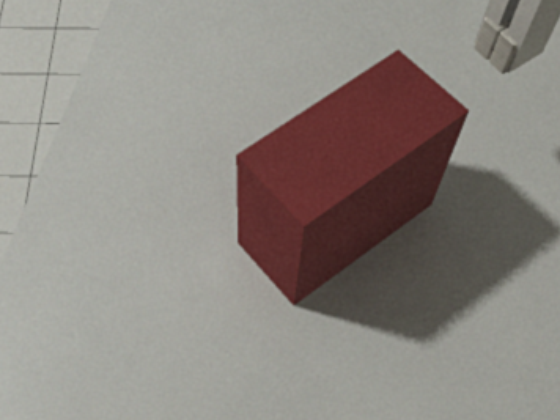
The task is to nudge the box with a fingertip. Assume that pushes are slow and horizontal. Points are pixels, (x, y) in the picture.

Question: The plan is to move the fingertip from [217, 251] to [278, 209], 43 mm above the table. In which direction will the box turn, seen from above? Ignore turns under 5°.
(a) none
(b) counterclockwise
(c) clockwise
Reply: a
